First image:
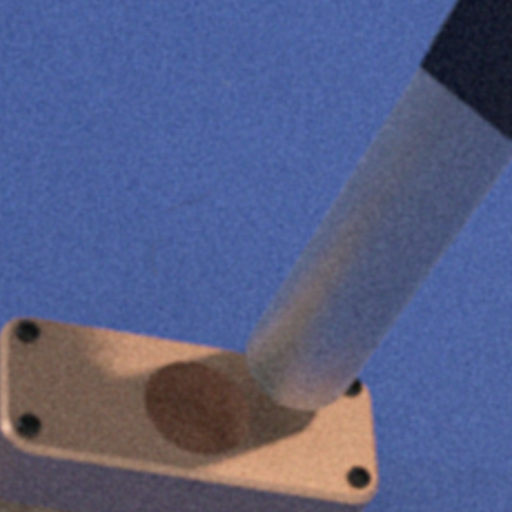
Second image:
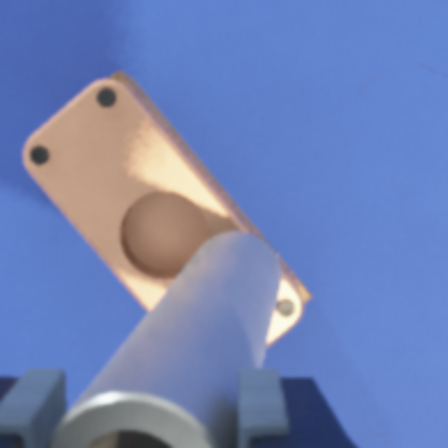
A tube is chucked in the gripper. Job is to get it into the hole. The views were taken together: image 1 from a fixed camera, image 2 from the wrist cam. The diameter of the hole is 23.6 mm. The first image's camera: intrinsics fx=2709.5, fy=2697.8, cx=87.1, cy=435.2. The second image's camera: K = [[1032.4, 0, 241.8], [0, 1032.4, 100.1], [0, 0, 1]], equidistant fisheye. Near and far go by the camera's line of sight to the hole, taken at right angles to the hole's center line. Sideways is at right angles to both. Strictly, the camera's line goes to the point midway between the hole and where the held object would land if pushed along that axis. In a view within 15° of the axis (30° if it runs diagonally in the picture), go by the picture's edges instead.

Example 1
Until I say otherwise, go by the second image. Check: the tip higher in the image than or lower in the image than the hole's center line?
Lower
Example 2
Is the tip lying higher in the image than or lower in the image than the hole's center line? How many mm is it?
9 mm lower
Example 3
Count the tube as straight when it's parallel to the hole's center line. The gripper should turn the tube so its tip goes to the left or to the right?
So the tip goes to the left.
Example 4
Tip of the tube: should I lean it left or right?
Left.
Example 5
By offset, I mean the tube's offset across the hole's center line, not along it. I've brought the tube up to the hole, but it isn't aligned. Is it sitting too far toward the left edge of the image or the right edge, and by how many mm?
The right edge, 19 mm
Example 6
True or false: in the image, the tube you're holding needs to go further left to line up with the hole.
True
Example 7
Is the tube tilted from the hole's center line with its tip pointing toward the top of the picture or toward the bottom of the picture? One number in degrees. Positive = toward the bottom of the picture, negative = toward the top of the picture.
-1
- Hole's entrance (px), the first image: (197, 407)
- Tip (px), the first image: (298, 361)
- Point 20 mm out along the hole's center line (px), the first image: (230, 354)
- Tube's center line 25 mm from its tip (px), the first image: (338, 301)
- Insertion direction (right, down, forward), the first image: [-0.31, 0.53, 0.79]
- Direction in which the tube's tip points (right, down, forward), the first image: [-0.26, 0.46, 0.85]
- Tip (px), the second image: (236, 276)
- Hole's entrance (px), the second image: (164, 235)
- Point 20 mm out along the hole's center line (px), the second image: (159, 245)
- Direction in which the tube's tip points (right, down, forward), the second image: [0.09, -0.02, 1.00]
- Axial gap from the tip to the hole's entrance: 11 mm
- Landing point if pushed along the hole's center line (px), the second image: (235, 270)
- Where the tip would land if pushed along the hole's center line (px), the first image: (280, 389)
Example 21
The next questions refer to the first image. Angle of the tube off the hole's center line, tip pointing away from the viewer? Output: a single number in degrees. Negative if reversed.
6
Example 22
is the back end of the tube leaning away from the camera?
no
